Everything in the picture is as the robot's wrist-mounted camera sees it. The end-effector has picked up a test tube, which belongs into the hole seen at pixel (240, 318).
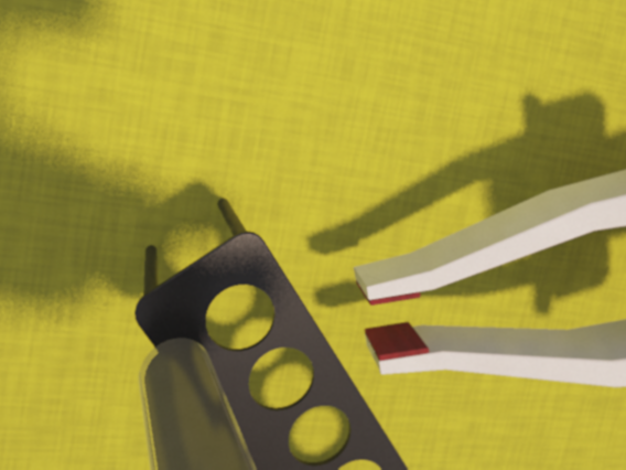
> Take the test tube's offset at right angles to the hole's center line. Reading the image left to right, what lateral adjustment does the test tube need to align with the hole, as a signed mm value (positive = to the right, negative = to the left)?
+23.1 mm
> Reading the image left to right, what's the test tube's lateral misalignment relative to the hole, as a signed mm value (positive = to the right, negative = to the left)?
-23.1 mm
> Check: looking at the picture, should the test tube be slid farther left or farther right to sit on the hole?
Farther right
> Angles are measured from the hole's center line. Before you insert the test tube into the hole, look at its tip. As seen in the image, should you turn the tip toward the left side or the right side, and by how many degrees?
The right side, 6 degrees
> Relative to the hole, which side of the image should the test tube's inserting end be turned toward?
Right
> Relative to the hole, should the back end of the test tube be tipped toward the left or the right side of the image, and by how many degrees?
Toward the left side, 6 degrees
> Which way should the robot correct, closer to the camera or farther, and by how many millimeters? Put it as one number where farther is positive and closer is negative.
-6.0 mm
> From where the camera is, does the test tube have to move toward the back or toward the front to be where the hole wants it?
front
